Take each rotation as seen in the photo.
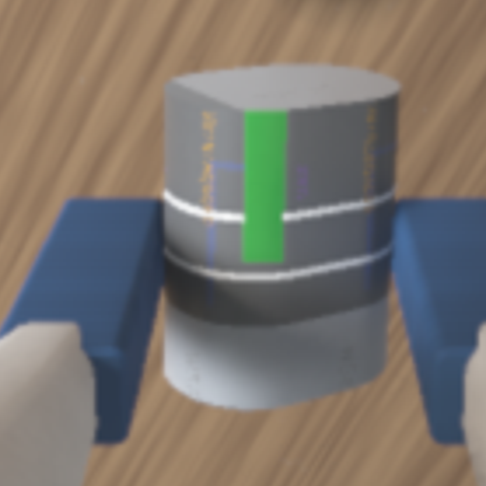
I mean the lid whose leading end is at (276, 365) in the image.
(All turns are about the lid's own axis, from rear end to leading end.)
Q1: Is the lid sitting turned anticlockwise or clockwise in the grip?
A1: anticlockwise
